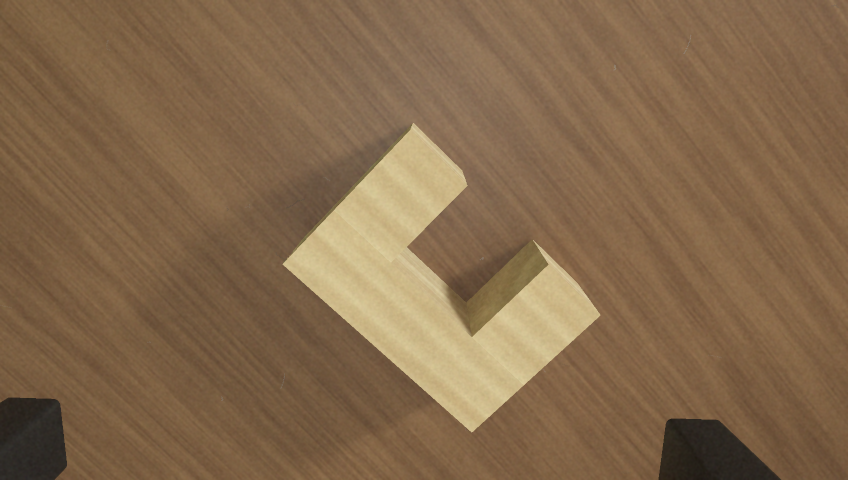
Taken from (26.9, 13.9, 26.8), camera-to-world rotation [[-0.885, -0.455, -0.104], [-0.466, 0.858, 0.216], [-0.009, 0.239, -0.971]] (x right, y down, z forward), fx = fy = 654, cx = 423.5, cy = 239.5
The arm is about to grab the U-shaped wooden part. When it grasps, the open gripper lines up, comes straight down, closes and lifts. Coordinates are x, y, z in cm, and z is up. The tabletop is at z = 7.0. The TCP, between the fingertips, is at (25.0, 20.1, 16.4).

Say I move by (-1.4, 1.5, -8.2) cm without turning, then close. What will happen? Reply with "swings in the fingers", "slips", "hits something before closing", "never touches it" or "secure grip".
slips

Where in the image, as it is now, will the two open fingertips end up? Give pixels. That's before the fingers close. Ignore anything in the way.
(234, 352) and (581, 363)

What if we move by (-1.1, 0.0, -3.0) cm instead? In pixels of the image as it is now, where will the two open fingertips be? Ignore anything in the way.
(184, 385) and (658, 400)
